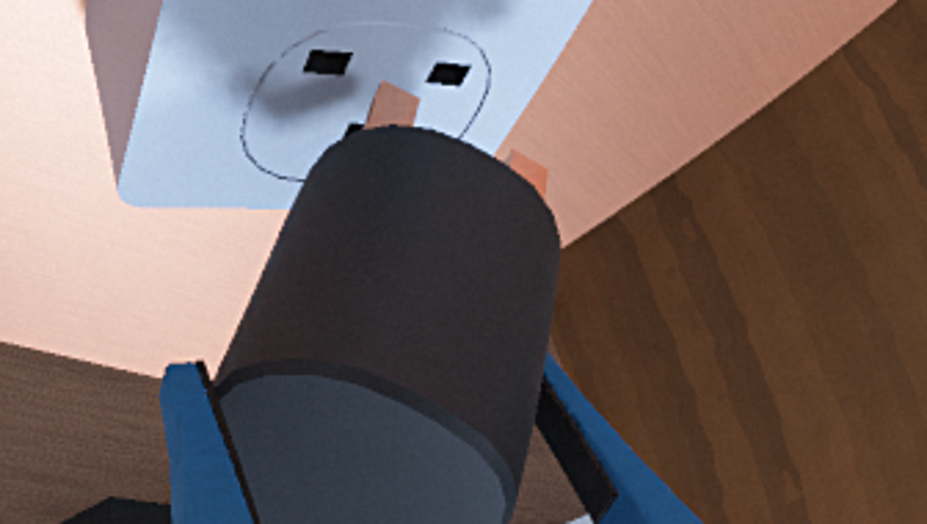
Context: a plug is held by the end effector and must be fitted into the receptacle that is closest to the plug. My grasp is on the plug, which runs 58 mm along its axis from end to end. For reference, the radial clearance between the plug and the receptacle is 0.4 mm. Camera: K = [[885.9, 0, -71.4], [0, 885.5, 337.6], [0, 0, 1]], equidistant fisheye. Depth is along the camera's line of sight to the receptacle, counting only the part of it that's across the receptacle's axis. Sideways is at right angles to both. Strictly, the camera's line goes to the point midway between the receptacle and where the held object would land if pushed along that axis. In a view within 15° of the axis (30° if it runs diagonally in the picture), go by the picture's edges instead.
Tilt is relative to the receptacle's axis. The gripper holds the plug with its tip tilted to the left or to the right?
The tip is tilted to the right.
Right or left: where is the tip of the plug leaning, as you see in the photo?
right
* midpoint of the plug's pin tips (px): (436, 171)
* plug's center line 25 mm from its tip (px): (405, 288)
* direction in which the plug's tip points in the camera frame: [0.52, -0.74, 0.42]
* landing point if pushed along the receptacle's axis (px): (409, 111)
